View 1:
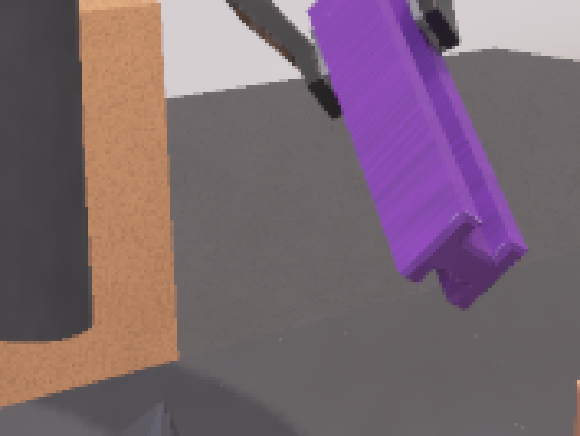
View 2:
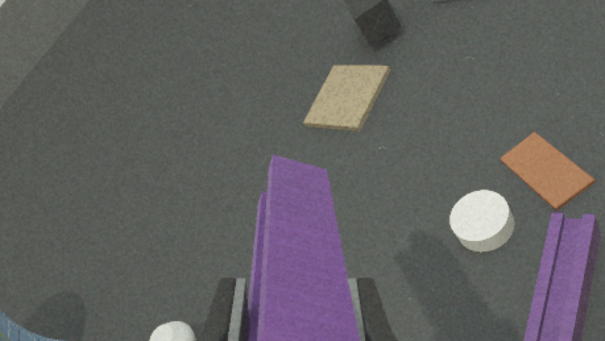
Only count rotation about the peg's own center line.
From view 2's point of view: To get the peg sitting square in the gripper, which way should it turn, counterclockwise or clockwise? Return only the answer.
counterclockwise

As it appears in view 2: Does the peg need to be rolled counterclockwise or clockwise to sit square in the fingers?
counterclockwise
